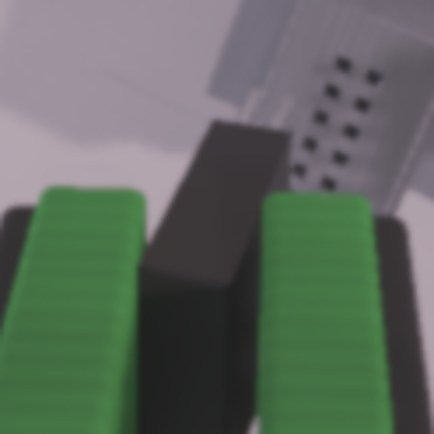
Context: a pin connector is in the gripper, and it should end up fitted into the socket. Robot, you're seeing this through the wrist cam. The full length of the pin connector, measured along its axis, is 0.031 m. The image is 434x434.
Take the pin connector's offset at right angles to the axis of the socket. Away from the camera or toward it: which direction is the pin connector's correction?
Toward the camera.
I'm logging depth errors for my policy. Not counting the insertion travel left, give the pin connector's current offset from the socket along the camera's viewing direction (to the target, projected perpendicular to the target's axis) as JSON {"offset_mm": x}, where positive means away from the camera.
{"offset_mm": 2.9}
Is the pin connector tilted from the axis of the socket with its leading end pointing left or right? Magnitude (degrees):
Right, 0.1°
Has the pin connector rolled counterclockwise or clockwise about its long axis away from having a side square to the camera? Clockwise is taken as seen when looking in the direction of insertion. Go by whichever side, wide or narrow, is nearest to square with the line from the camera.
Counterclockwise
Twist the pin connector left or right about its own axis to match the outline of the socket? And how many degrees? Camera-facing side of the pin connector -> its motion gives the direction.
Right, 17.9°
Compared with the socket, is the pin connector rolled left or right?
Left
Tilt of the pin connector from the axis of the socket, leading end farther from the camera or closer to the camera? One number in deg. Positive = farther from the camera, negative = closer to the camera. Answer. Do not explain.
-1.0
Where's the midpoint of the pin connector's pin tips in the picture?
[270, 172]
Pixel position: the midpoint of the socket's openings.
[329, 139]
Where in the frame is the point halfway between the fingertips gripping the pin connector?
[203, 315]
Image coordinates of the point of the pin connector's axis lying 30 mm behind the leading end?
[184, 381]
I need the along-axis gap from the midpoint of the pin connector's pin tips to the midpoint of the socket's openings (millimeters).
5.4 mm
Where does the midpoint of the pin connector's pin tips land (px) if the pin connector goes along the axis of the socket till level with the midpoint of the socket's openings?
[282, 143]
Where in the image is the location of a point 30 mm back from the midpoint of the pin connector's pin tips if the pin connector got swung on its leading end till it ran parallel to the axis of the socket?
[187, 377]
